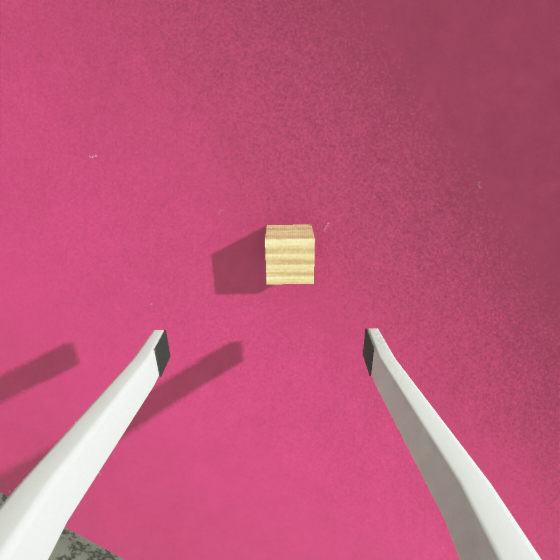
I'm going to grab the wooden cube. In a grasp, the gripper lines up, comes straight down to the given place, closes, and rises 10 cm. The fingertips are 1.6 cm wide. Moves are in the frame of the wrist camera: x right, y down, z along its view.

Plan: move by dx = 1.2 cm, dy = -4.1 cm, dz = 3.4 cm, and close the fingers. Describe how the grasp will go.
It's held firmly, and lifts cleanly.

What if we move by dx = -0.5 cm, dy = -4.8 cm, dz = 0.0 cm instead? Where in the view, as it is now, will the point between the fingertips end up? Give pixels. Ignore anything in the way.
[254, 247]
